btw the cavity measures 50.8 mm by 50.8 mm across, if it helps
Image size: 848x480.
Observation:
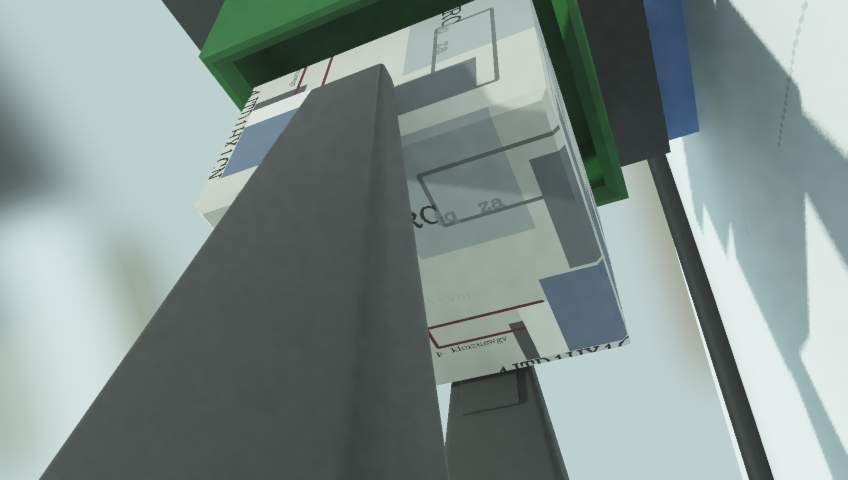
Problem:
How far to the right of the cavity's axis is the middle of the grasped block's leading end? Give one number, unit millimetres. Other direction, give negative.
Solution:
0.4
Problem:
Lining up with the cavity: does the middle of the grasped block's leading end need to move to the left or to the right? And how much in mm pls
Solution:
Left, 0.4 mm
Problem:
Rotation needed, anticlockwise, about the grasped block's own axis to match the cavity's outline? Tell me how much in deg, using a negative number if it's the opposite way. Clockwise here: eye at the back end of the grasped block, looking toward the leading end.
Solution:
0
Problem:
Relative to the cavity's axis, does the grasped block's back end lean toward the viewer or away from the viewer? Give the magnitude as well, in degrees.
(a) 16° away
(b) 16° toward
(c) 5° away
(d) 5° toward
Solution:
d
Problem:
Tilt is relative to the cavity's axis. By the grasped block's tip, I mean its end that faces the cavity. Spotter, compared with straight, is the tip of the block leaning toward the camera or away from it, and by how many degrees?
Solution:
Away from the camera, 5°
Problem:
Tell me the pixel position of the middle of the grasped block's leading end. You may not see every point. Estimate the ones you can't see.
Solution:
x=438, y=151
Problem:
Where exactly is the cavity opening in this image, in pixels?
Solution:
x=435, y=135
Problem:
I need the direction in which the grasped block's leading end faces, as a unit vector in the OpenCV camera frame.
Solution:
[0.04, -0.67, 0.74]
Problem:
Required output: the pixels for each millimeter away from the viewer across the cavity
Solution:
4.5
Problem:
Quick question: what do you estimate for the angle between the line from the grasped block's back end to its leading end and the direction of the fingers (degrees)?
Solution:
5°
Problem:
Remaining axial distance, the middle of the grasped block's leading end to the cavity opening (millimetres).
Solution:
4.6 mm
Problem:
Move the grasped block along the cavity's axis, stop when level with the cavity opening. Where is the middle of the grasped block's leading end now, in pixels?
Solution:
x=437, y=135
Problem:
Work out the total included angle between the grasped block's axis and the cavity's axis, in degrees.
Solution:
5°
